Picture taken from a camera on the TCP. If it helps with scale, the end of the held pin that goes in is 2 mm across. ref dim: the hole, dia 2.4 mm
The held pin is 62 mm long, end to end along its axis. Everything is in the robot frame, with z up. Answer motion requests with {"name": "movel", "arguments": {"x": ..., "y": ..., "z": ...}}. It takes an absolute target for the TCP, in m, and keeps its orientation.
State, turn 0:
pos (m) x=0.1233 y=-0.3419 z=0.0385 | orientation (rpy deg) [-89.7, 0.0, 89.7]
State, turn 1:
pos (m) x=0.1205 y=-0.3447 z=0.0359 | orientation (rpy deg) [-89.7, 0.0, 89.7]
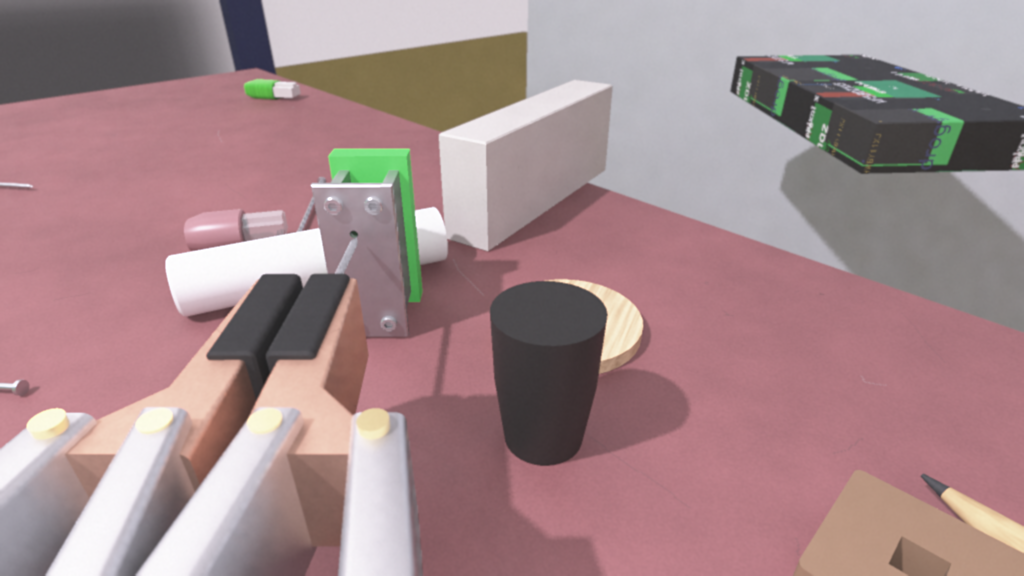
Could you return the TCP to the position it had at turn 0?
{"name": "movel", "arguments": {"x": 0.1233, "y": -0.3419, "z": 0.0385}}
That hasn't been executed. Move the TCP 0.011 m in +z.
{"name": "movel", "arguments": {"x": 0.1205, "y": -0.3447, "z": 0.0469}}
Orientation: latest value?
[-89.7, 0.0, 89.7]
